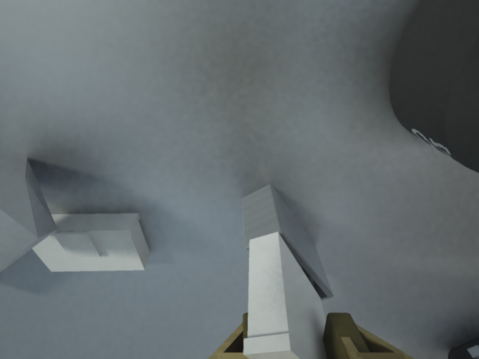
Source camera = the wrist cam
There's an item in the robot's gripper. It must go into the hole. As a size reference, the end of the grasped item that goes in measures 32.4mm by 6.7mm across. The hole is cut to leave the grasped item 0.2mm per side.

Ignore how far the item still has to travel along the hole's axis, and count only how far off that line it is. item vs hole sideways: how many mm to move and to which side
1.1 mm, right
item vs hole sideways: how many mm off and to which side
1.1 mm, left
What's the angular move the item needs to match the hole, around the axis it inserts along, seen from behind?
5 degrees counterclockwise
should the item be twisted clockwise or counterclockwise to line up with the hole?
counterclockwise
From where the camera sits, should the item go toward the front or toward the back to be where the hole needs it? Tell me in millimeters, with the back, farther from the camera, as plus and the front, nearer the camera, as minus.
+5.6 mm
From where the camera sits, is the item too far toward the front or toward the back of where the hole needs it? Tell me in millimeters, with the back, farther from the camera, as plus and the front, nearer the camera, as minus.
-5.6 mm
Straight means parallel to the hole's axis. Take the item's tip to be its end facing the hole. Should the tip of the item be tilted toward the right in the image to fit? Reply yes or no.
no
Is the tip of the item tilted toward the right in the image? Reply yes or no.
yes
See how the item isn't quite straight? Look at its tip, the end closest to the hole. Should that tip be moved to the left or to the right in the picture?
Left
